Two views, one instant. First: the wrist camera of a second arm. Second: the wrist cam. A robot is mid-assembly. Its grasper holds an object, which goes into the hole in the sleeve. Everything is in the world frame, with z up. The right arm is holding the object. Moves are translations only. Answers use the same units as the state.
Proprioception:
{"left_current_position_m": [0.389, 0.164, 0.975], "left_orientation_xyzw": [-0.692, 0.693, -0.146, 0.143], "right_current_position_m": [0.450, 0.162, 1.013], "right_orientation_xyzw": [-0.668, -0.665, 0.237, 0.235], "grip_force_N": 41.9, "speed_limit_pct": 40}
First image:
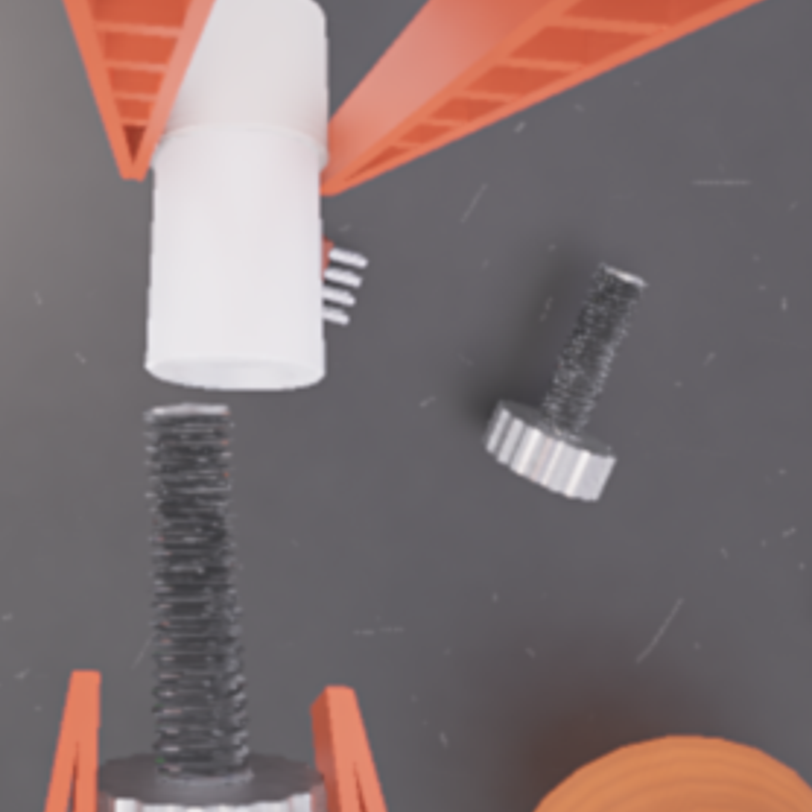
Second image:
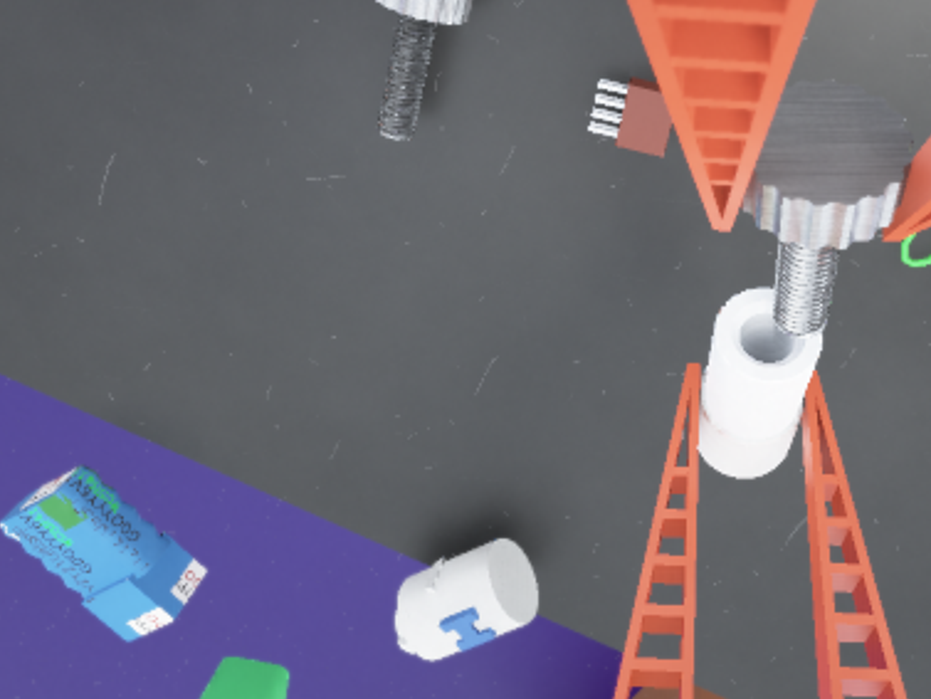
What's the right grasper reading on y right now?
0.162 m
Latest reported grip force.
41.9 N
